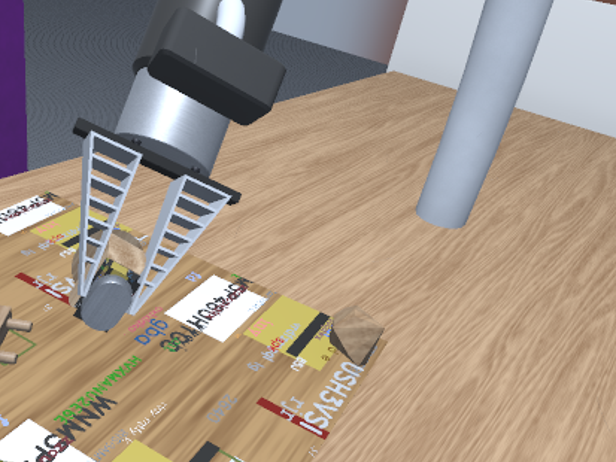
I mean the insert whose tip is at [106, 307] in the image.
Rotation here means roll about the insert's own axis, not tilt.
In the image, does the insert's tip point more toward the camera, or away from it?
toward

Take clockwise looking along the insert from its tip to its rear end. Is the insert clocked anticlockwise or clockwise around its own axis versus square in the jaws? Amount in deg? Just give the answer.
7° clockwise

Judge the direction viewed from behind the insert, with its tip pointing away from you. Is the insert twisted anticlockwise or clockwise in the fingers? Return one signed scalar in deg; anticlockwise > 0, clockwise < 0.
7

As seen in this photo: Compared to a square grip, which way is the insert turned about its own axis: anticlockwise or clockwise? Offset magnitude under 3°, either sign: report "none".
clockwise
